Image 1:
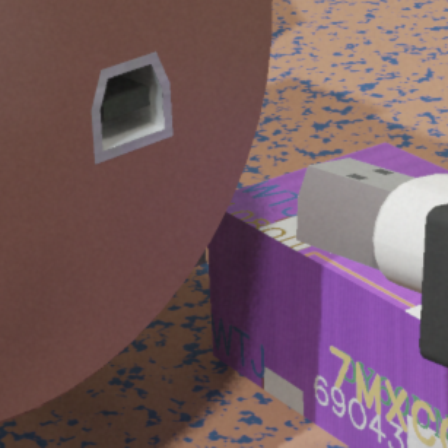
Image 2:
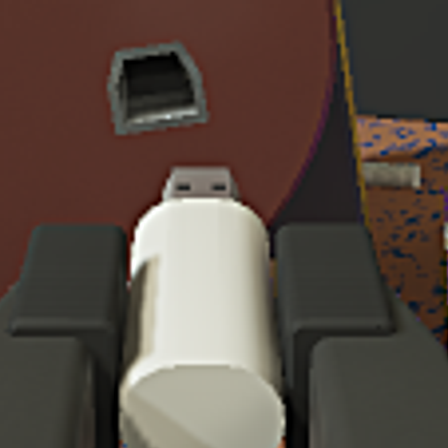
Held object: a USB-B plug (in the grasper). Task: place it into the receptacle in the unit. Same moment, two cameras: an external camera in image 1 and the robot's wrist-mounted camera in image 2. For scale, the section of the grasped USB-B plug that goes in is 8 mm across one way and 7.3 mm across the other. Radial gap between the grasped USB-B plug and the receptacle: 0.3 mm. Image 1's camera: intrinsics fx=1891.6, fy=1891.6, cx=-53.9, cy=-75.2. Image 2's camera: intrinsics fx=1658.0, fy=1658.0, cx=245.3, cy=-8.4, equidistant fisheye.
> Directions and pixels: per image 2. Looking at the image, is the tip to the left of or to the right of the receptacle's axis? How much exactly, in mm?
5.1 mm right
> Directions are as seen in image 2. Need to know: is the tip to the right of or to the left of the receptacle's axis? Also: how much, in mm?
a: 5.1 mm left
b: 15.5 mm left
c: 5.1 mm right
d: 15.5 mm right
c
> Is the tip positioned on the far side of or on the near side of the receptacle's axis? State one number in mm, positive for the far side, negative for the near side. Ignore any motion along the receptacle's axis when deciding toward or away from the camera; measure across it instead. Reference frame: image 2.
3.7
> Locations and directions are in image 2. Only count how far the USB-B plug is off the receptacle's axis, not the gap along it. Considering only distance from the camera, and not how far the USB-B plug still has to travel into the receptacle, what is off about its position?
It is too far from the camera
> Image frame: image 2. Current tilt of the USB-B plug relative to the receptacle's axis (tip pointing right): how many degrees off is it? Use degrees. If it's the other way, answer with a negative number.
1
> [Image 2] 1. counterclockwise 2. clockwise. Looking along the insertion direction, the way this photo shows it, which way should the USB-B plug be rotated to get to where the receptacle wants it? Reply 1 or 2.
1
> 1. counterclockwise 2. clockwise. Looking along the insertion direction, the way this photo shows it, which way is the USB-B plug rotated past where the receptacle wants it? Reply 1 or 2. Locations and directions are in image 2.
2
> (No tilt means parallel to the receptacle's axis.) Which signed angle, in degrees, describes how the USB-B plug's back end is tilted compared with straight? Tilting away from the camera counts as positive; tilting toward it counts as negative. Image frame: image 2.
-3°
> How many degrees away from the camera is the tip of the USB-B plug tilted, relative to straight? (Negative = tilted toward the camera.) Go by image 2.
3°
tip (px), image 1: (325, 197)
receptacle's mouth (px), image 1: (131, 105)
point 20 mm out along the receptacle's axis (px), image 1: (262, 156)
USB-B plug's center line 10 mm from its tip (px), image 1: (402, 222)
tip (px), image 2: (201, 201)
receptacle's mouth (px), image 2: (155, 87)
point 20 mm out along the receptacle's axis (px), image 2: (152, 153)
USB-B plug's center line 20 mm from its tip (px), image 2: (201, 279)
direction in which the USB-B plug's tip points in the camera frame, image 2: [-0.03, -0.23, 0.97]
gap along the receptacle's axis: 23.9 mm
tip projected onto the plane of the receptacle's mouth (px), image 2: (199, 117)
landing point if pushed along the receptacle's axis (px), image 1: (165, 133)
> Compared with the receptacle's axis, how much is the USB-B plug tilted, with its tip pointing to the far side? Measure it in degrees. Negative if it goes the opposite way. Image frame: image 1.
2
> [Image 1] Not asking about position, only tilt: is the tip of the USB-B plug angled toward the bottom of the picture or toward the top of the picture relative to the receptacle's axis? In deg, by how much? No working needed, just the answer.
3° down
